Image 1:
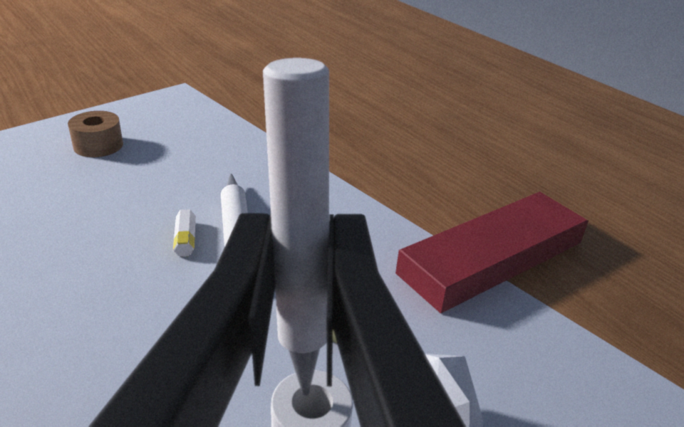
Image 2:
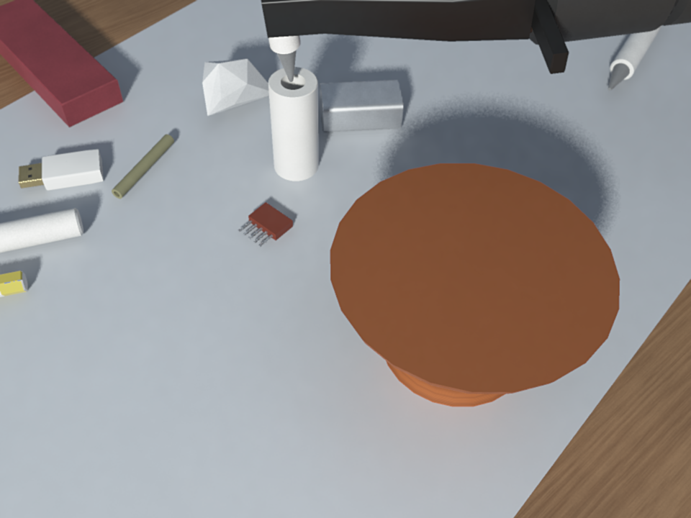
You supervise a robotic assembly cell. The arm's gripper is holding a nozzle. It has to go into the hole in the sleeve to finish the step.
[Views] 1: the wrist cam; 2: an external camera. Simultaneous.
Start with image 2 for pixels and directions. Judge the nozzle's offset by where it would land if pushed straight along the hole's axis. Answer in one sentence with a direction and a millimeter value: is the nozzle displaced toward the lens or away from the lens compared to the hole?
It is displaced 2.1 mm toward the lens.
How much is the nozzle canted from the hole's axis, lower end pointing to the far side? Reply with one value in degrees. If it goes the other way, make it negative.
3
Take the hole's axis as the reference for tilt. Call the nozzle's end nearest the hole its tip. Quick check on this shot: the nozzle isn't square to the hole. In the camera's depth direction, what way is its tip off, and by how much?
Away from the camera, 3°
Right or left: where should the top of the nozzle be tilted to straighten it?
right
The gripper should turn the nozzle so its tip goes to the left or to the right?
So the tip goes to the left.
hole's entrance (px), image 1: (312, 401)
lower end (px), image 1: (305, 392)
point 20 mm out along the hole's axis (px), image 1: (314, 353)
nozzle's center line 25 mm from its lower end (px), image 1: (303, 324)
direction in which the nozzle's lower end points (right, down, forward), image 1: [-0.01, 0.87, 0.49]
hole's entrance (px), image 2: (293, 81)
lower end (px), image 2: (291, 80)
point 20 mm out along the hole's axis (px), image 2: (291, 46)
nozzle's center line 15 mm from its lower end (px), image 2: (287, 55)
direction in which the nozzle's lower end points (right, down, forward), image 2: [0.07, 0.58, 0.82]
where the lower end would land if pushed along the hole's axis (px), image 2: (291, 84)
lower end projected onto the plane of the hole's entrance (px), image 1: (305, 398)
